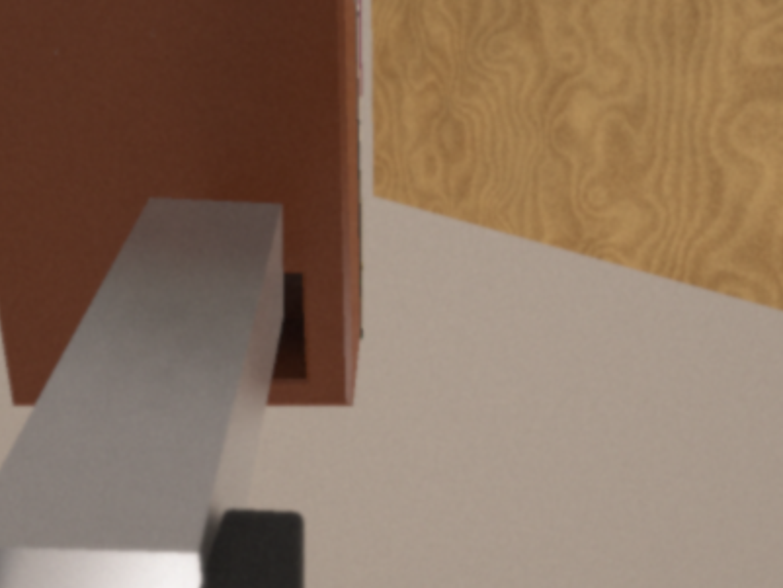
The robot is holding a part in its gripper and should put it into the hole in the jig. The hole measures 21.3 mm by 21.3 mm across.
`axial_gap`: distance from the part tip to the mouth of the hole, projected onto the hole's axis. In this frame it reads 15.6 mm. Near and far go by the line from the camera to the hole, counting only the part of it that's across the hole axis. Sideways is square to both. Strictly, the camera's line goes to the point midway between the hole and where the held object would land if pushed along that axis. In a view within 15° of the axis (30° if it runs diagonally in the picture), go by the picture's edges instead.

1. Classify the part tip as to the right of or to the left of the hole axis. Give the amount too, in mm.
left, 10.0 mm
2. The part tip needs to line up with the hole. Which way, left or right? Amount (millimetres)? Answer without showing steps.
right, 10.0 mm
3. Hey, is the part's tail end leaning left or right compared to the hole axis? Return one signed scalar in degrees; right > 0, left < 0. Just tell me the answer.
7
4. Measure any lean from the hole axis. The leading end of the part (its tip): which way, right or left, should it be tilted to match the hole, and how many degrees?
Right, 7°
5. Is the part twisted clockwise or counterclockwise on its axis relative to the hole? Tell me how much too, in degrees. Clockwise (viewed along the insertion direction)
clockwise, 3°
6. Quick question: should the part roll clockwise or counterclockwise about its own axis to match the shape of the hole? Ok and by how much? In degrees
counterclockwise, 3°
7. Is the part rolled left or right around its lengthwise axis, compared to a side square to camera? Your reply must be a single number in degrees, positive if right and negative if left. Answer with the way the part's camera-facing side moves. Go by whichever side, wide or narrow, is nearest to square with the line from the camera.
-19
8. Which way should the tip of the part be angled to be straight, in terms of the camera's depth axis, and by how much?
Away from the camera, 10°
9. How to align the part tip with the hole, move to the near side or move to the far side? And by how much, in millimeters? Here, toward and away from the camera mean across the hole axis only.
far side, 15.4 mm
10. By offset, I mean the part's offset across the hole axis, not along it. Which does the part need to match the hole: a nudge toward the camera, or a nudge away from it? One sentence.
It needs a nudge away from the camera.
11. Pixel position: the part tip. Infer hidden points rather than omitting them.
[219, 258]
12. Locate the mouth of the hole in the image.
[247, 328]
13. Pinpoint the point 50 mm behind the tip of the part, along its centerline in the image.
[146, 472]
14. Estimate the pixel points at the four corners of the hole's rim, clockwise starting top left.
[185, 274], [302, 273], [306, 380], [194, 380]
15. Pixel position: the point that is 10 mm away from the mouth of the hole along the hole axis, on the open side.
[237, 349]
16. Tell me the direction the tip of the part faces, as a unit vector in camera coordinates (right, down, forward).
[-0.01, -0.53, 0.85]
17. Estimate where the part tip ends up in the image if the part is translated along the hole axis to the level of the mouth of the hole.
[236, 233]
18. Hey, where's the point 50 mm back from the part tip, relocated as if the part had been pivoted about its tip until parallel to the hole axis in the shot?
[128, 391]
